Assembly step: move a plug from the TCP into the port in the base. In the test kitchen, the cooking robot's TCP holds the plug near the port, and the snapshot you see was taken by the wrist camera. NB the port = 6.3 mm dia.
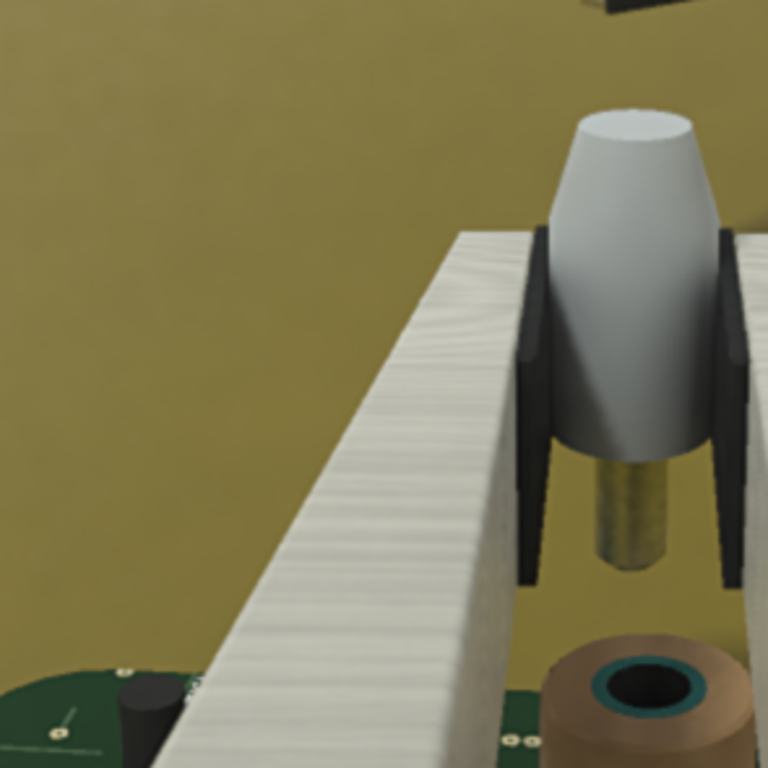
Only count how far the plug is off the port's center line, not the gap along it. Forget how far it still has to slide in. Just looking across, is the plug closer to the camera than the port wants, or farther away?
farther away

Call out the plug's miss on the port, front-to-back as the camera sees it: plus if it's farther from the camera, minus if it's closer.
+7 mm

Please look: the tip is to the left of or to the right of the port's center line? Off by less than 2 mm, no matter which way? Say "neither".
neither

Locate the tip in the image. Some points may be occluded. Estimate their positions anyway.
[630, 559]

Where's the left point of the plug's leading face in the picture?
[605, 558]

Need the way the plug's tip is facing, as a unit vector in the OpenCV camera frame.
[-0.01, 0.95, 0.32]

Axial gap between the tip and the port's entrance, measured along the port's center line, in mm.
7 mm

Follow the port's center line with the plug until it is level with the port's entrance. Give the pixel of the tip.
[629, 636]
